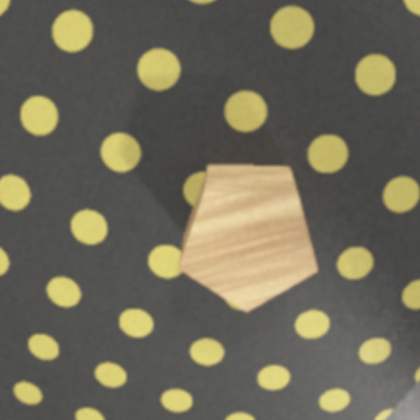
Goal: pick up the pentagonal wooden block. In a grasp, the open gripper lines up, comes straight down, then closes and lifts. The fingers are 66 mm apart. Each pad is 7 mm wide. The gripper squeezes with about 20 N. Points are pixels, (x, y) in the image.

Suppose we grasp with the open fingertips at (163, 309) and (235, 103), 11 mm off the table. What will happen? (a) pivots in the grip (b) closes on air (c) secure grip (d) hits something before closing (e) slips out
c
